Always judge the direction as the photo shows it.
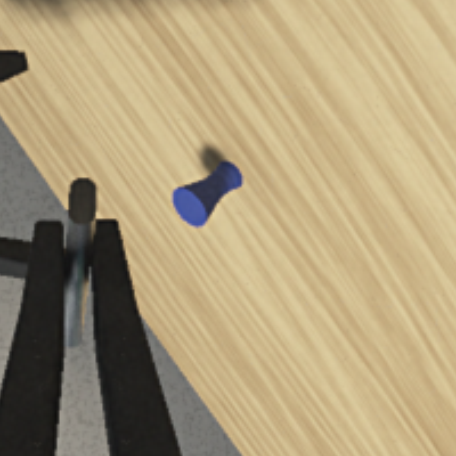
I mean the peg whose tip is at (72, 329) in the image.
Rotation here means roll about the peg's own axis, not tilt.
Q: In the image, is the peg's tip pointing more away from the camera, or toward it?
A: Away
